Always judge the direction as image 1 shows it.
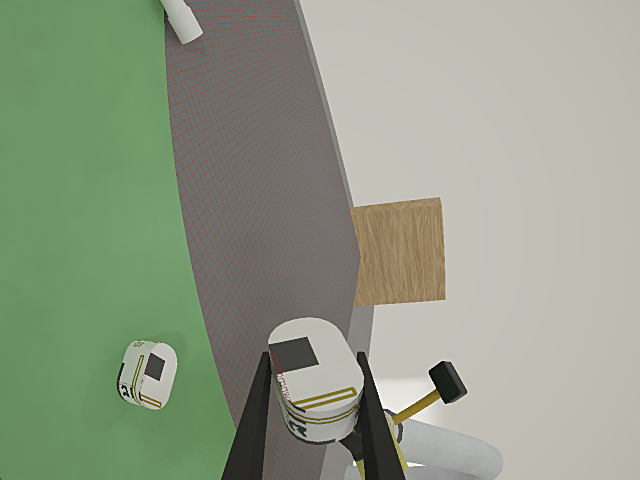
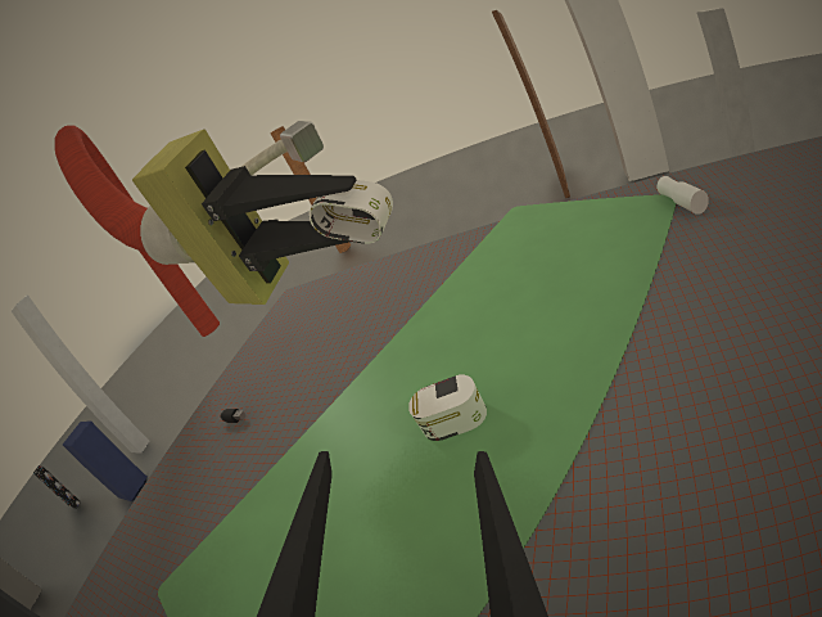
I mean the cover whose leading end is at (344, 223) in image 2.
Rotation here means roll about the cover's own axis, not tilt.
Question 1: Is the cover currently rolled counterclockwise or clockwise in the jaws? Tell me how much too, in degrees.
Counterclockwise, 18°
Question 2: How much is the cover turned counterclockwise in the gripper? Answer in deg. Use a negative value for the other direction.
+18
